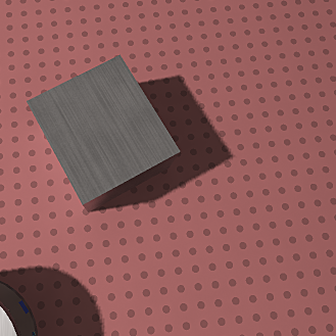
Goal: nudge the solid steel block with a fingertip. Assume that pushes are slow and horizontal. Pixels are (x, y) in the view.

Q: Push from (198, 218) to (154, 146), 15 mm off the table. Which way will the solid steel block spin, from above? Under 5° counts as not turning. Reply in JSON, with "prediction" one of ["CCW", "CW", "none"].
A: {"prediction": "CCW"}
